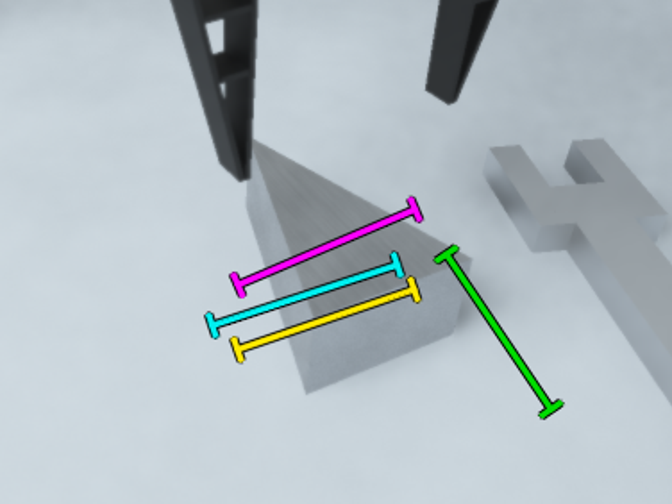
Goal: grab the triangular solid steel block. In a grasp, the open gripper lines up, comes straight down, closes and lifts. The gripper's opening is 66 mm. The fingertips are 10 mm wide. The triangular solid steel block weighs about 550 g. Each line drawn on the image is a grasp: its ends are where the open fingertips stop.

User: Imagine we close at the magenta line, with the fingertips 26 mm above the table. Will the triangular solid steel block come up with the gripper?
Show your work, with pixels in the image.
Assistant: Open fingertips: (237, 284) and (415, 209)
Way in: clear.
The fingers overlap it by 5 mm from their tips.
Width at the pads: 38 mm
Once gripped, the pads press on it about 15° from head-on.
Weight: about 550 g
Center of mass: (334, 268), 0 mm horizontally from the middle of where it's gripped
The pads can hold that.
Answer: Yes.
